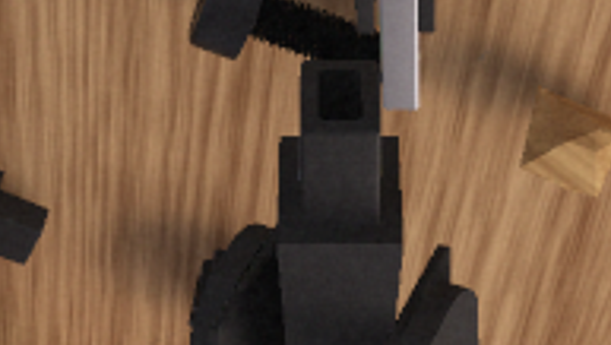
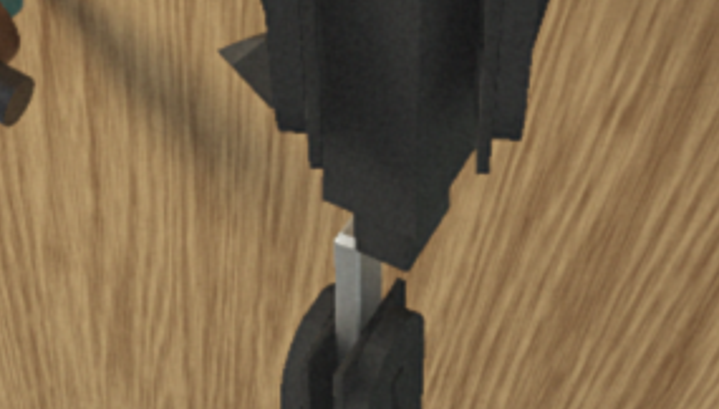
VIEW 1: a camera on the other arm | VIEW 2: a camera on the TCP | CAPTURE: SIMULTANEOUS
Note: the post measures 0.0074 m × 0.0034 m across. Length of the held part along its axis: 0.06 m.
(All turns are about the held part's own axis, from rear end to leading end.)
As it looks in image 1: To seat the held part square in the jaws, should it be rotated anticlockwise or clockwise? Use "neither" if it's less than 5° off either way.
Clockwise
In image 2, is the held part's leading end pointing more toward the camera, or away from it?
Away
